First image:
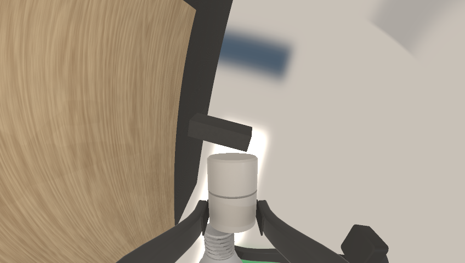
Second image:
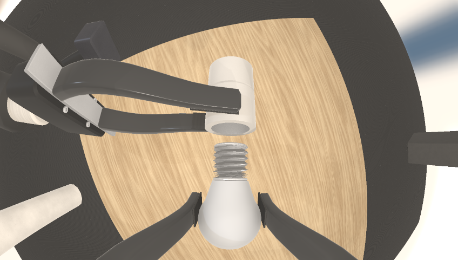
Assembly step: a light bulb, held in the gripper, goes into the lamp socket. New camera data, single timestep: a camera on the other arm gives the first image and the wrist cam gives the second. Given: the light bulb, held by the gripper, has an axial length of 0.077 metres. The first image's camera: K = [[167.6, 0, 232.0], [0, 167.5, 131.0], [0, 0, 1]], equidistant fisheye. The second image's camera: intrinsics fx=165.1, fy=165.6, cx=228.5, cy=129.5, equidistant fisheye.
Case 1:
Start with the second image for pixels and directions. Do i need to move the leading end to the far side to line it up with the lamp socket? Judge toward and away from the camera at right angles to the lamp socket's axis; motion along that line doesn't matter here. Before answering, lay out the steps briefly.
The second image: leading end at x=230, y=145, lamp socket at x=230, y=129
The first image: leading end at x=218, y=228, lamp socket at x=232, y=220
Let g be the gap along the axis, d the offset away from the second image's camera, and s the offset to the right in the second image
s ≈ 0.4 mm
In the second image it looks 12.4 mm out along the axis: 0.95 g + 0.3 d = 12.4
In the first image it looks -11.2 mm across the axis (right is positive): -0.98 d + 0.2 s = -11.2
Solving: g = 9.4 mm, d = 11.5 mm
Answer: no
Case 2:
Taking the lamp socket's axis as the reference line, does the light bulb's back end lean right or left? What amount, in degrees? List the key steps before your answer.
Leading end at x=230, y=145
50 mm back along its center line: x=229, y=213
If it were straight, that would be at x=229, y=213
The difference has a component of 0.2 px left
At about 1.39 px/mm, that's 0.2 / 1.39 = 0.1 mm
Its back end leans asin(0.1 / 50) = 0° that way
Answer: 0 deg
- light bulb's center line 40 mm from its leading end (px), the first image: x=220, y=261
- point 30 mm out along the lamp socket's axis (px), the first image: x=232, y=248
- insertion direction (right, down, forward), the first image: [0.00, -1.00, -0.01]
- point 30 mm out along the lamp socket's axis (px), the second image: x=229, y=172
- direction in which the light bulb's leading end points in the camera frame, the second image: [0.02, -0.95, 0.30]
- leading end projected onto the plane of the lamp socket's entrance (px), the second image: x=231, y=133
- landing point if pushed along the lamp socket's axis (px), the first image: x=218, y=218
